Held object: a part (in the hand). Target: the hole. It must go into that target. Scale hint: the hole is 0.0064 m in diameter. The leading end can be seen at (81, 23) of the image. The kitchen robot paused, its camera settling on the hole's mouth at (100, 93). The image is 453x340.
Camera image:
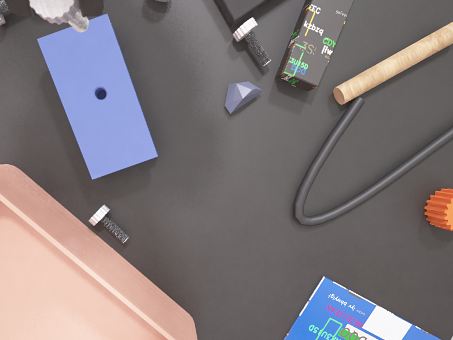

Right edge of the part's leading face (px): (89, 23)
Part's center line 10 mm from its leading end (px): (70, 12)
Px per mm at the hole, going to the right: 1.8
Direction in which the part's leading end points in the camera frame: [0.07, -0.17, 0.98]

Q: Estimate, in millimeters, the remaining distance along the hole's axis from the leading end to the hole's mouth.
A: Hard to tell when looking along the axis: roughly 68 to 91 mm. A look from the side would help.
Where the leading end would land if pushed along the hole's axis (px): (110, 70)
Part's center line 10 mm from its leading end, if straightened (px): (74, 13)

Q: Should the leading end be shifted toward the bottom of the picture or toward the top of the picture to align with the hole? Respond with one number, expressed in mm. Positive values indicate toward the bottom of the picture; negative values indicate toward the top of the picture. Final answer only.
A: 12.2

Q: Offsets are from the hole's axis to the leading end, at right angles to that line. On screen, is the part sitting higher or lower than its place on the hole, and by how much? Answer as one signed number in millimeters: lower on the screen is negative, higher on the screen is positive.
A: +12.2 mm

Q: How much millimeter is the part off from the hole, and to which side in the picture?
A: 6.2 mm to the right

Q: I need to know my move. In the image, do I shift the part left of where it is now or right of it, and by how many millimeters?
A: Left of it, 6.2 mm

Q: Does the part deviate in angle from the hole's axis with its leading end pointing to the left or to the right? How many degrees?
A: Right, 6°

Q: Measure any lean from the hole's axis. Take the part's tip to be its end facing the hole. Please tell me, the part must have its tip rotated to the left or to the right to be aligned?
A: To the left.
